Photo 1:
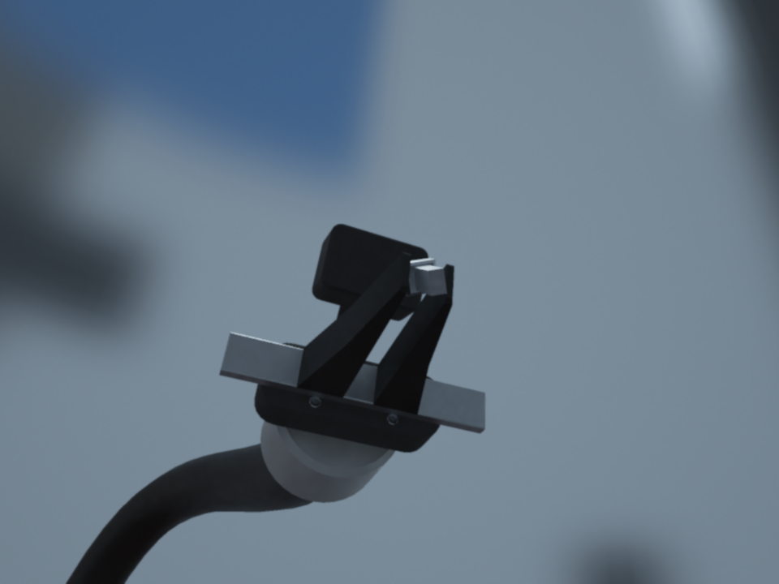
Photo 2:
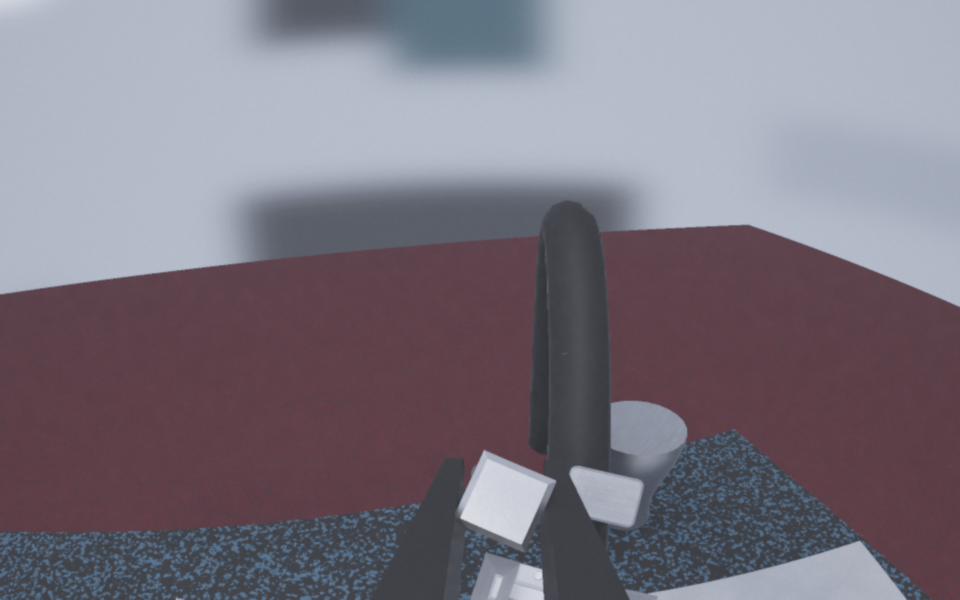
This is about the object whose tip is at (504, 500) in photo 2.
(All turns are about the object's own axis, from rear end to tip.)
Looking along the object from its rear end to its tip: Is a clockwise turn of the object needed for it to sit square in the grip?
no

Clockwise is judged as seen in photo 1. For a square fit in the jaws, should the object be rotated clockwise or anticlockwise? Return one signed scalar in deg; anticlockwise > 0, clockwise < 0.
-23
